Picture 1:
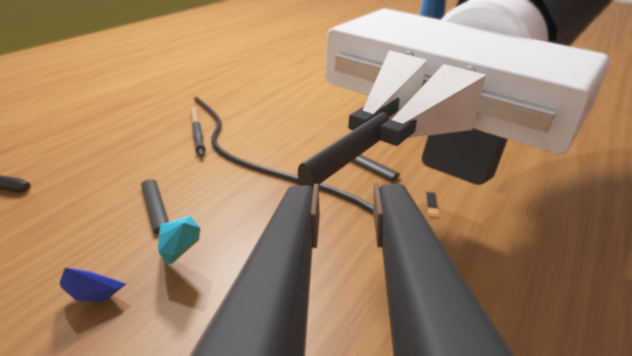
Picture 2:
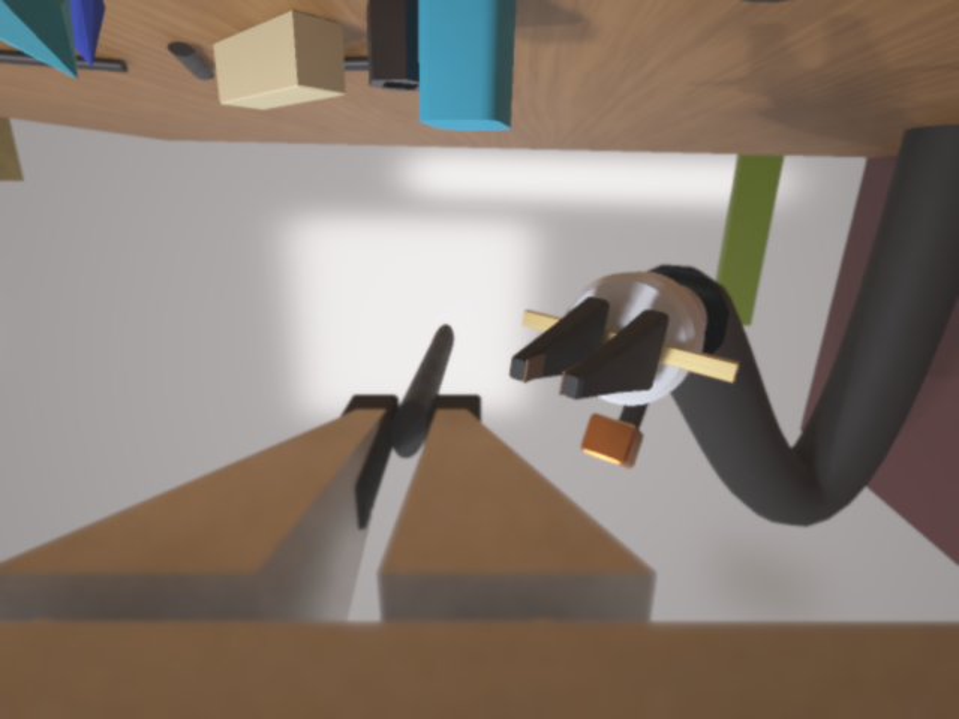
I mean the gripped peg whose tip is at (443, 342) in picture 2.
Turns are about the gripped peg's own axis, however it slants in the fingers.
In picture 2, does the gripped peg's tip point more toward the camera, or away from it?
Away
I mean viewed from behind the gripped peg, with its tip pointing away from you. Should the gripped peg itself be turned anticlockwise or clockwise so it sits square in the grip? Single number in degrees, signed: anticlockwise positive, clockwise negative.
12
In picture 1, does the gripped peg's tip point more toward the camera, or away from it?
Toward
